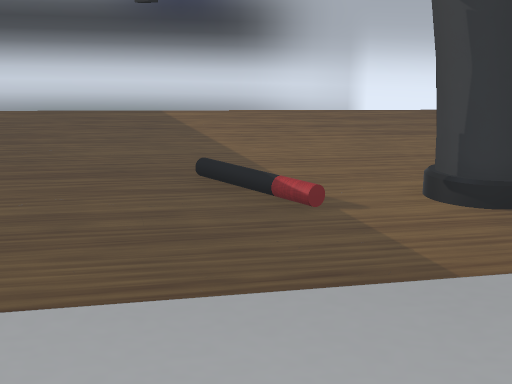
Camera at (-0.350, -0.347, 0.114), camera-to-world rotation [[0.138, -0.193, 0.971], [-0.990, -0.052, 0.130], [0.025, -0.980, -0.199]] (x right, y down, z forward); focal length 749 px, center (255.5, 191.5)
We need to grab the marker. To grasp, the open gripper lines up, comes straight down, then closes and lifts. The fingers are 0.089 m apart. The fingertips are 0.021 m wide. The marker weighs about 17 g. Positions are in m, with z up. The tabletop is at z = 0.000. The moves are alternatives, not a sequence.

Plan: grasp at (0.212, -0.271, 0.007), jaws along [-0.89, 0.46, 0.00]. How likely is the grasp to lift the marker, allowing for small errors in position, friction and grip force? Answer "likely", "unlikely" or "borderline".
likely

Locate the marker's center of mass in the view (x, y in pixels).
(254, 180)

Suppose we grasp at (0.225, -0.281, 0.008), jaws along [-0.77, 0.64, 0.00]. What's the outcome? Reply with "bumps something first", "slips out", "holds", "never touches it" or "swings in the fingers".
holds

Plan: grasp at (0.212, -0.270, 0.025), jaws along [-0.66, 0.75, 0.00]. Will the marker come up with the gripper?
No.
